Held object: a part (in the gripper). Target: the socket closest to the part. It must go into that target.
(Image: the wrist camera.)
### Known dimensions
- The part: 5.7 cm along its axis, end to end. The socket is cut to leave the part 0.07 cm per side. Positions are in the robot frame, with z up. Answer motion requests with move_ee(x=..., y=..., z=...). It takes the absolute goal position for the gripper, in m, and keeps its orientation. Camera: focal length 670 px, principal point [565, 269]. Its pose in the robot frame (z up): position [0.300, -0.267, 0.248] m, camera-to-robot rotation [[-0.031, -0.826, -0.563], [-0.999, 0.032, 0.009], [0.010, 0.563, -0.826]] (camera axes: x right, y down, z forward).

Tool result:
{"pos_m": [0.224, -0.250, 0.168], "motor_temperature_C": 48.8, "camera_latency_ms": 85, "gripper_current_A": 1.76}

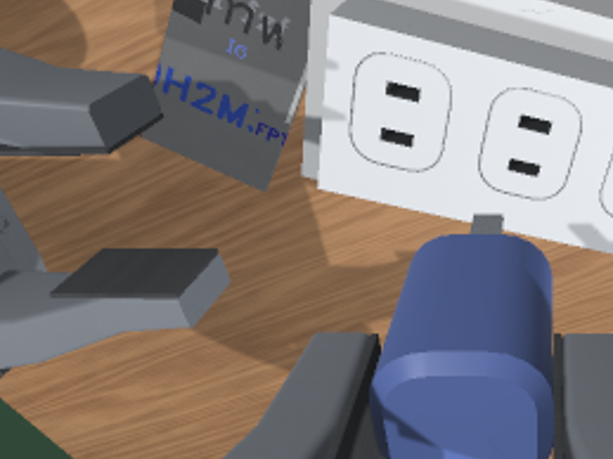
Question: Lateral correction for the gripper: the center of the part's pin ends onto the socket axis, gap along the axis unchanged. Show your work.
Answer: Now at [0.224, -0.250, 0.168]
Move by [0.004, -0.007, 0.000]
x: 0.224 + 0.004 = 0.228
y: -0.250 - 0.007 = -0.257
z: 0.168 + 0.000 = 0.168
Final answer: move_ee(x=0.228, y=-0.257, z=0.168)

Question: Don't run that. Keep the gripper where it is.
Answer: move_ee(x=0.224, y=-0.250, z=0.168)
